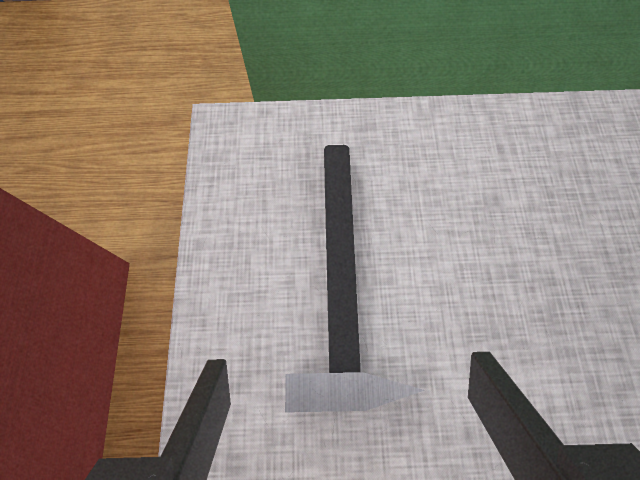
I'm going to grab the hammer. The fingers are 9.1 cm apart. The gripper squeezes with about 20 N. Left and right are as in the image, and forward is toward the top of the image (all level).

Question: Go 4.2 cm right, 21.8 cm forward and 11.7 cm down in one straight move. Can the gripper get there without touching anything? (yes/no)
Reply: yes
